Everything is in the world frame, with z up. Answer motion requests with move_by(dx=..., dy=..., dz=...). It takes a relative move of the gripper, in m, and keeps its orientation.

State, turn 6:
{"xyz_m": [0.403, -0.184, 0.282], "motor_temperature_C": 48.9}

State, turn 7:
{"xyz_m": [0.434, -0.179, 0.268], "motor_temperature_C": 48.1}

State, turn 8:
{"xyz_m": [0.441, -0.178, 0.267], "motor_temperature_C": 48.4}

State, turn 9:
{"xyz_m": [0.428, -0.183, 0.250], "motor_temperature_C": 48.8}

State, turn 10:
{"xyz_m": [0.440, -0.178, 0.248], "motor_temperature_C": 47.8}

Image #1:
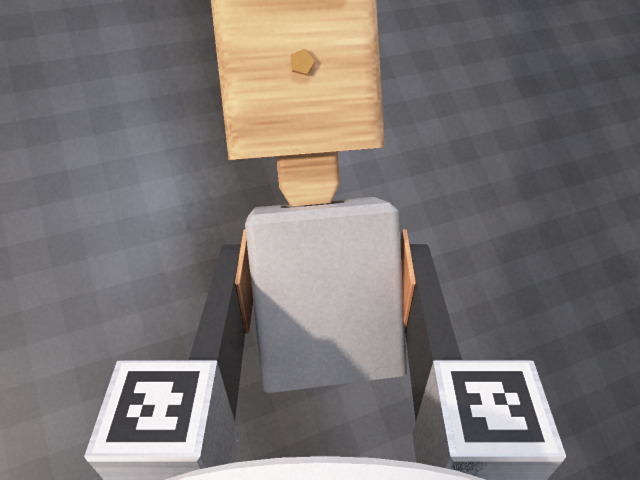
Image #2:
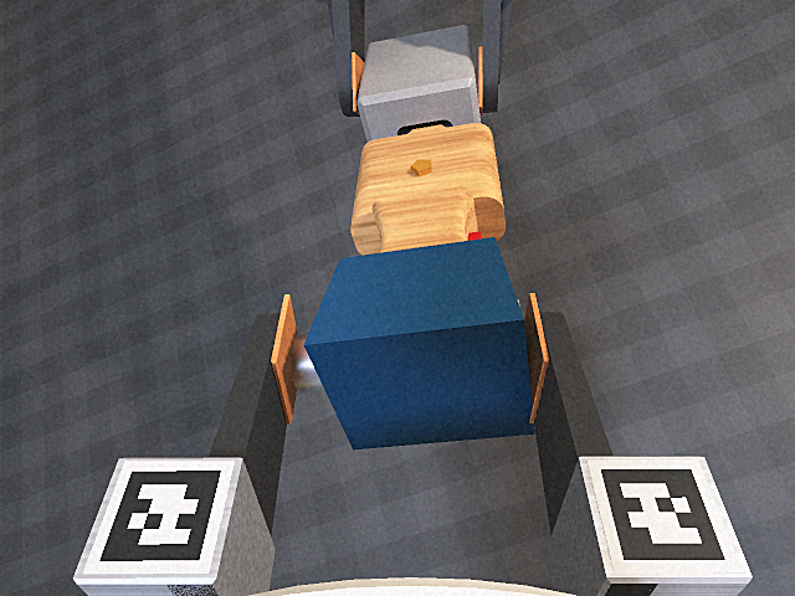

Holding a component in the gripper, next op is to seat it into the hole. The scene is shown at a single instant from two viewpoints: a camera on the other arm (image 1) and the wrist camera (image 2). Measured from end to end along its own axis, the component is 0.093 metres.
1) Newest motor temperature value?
47.8 C

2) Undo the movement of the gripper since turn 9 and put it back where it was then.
move_by(dx=-0.012, dy=-0.005, dz=0.002)
